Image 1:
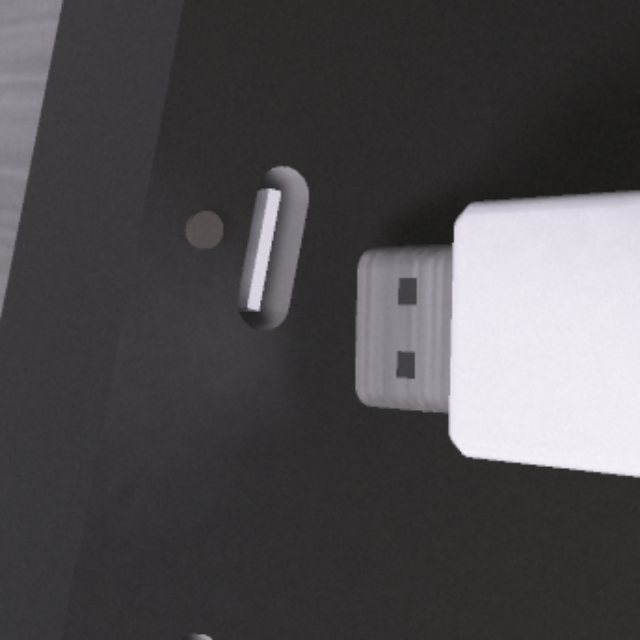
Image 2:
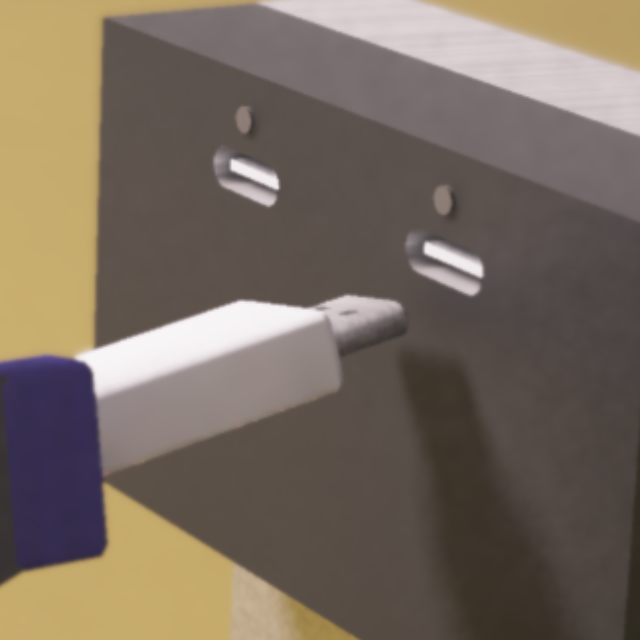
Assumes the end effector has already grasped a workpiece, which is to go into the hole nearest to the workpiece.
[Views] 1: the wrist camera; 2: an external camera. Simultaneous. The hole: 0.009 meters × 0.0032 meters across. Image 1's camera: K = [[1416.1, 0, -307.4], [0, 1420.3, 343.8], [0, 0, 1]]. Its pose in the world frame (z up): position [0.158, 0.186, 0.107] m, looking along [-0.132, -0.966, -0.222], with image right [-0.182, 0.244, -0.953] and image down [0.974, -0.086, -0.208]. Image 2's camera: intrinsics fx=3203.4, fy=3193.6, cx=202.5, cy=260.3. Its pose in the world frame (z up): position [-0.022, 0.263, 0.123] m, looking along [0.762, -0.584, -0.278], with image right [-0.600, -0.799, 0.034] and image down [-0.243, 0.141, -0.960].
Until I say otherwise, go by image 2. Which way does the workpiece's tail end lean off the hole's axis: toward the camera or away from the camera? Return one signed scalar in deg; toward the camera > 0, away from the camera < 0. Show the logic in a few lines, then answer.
If it were straight, the workpiece would be seen about 56° from end-on
It's seen about 60° from end-on
Its tail end leans 60 - 56 = 4° away from the camera, so its tip points toward the camera
So: -4
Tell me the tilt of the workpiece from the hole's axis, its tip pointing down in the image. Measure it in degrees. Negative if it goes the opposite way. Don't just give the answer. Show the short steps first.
Tip at [377, 314]
20 mm back along its center line: [133, 399]
If it were straight, that would be at [130, 352]
The difference has a component of 47.3 px down in the image
At about 14.94 px/mm, that's 47.3 / 14.94 = 3.2 mm
Its tail end leans asin(3.2 / 20) = 9° that way, so its tip points up in the image
So: -9
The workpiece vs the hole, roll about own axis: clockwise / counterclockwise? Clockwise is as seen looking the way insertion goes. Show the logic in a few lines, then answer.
Across its tip, its midline runs from [373, 297] to [380, 331]
Matched to the hole, that would run from [375, 297] to [378, 330]
So it's rolled about 12° counterclockwise
So: Counterclockwise
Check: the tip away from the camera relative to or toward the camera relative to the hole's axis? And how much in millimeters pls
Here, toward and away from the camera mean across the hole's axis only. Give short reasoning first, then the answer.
Image 2: tip at [377, 314], hole at [443, 260]
Image 1: tip at [370, 326], hole at [273, 248]
Let g be the gap along the axis, d the offset away from image 2's camera, and s the offset downward in image 2
s ≈ 3.0 mm
In image 2 it looks 5.1 mm out along the axis: 0.82 g + 0.58 d = 5.1
In image 1 it looks 4.6 mm across the axis (down is positive): 1.0 d - 0.04 s = 4.6
Solving: g = 2.9 mm, d = 4.7 mm
So: 4.7 mm away
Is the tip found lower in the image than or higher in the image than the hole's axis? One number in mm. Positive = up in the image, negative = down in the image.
-3.0
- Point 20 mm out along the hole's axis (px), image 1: [586, 215]
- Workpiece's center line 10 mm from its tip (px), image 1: [550, 330]
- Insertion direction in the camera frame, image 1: [-0.23, 0.00, 0.97]
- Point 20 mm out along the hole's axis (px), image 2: [197, 296]
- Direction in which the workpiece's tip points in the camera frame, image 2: [0.84, -0.28, 0.47]
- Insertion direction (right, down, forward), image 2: [0.85, -0.12, 0.52]
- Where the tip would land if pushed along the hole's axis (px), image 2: [411, 309]
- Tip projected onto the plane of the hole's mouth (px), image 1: [332, 327]
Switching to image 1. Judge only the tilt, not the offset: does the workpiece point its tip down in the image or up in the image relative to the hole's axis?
Up
